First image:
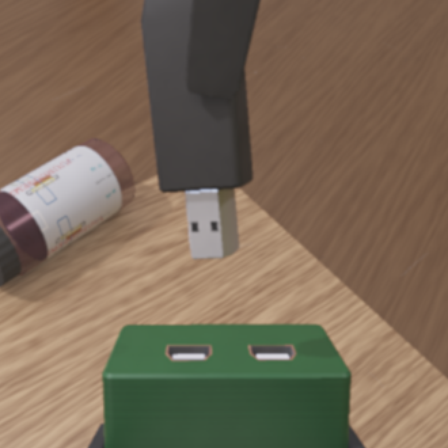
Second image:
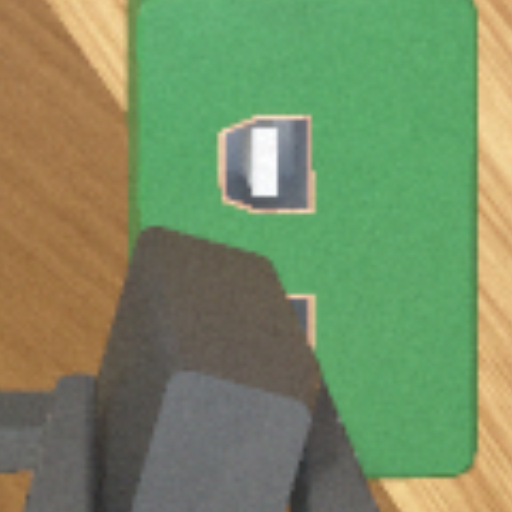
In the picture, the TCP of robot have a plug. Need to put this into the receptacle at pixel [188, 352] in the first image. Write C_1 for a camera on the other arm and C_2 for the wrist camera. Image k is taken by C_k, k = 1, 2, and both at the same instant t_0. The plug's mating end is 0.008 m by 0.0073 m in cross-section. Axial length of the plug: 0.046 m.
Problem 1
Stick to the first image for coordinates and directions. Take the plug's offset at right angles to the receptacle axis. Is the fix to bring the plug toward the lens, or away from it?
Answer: Away from the lens, 10.1 mm.

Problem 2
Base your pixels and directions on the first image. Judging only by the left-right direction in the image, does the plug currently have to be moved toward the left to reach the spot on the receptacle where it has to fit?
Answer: Yes

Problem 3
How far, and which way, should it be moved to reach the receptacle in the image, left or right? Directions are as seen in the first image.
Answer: 4.8 mm left

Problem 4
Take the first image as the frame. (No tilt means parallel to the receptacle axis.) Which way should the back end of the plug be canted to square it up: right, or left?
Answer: It should be canted right.
